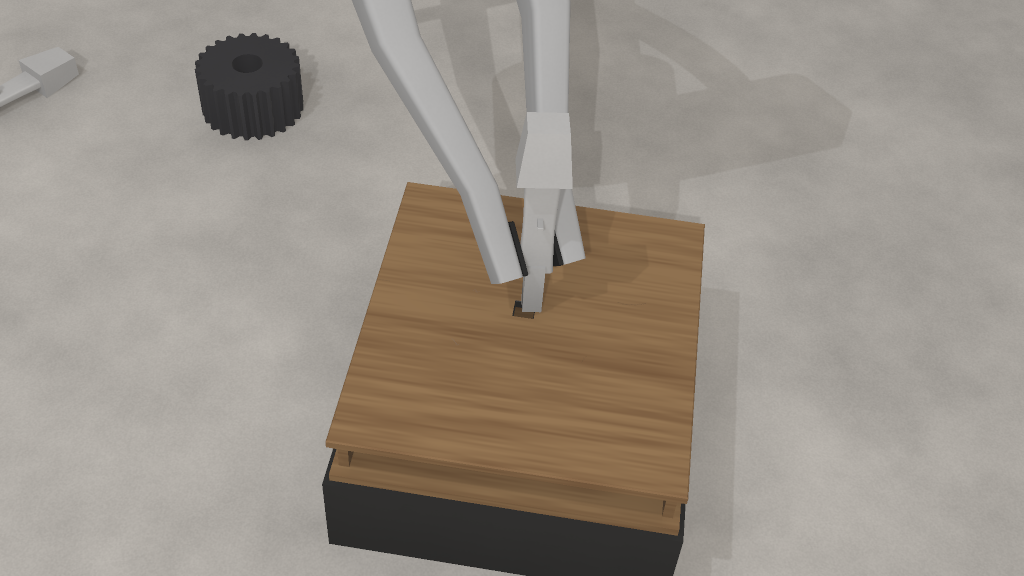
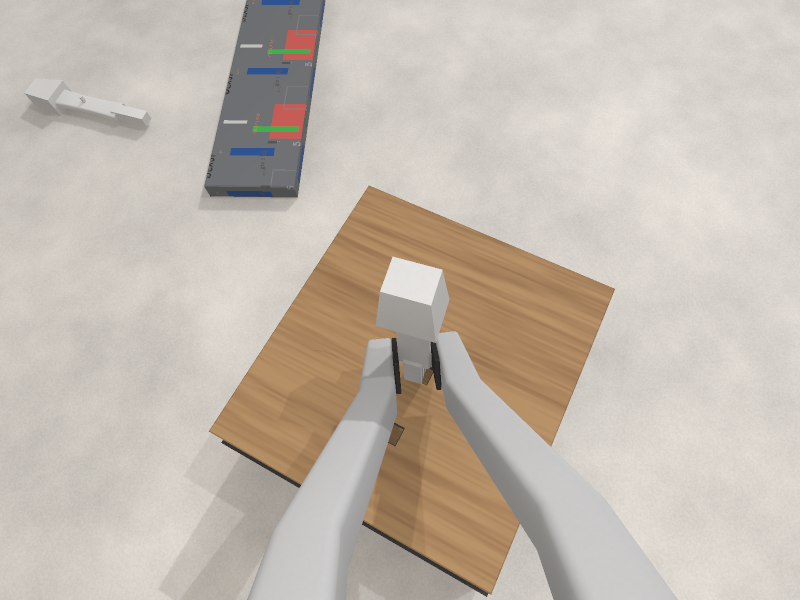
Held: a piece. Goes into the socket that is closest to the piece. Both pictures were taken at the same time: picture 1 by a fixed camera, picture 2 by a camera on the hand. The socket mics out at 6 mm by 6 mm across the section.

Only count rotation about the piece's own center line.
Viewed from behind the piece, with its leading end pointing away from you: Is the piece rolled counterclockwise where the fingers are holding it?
no
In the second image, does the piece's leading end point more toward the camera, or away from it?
away
